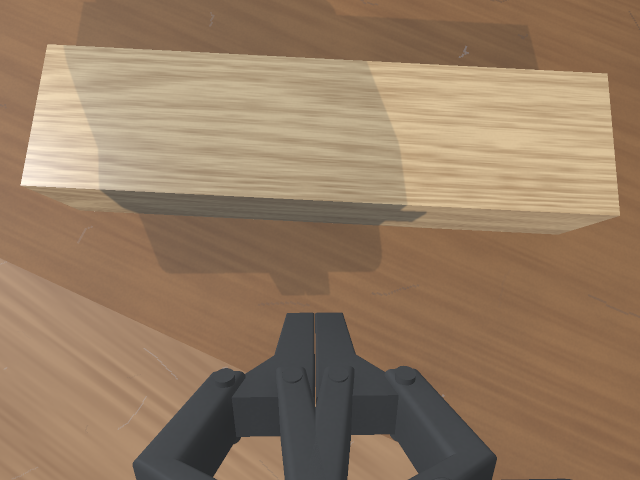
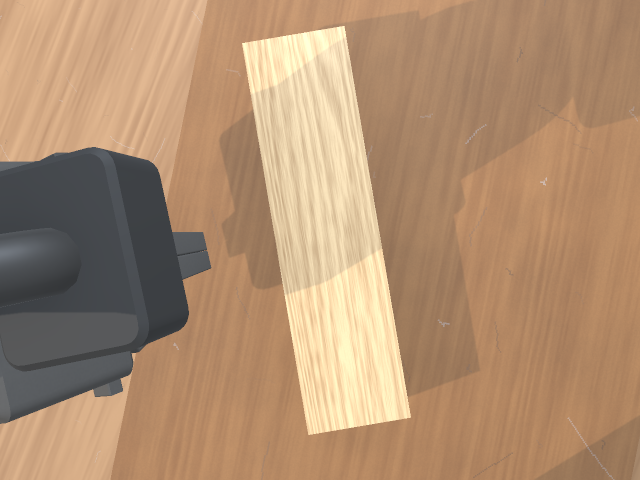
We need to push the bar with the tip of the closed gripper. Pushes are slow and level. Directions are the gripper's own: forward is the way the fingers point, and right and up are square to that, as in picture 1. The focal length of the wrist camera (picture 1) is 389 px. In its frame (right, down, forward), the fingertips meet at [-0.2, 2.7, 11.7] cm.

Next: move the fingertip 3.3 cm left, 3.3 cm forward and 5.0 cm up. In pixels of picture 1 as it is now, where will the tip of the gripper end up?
[211, 142]

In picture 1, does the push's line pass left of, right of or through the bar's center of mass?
Left of it

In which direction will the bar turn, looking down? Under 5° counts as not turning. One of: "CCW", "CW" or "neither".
CW
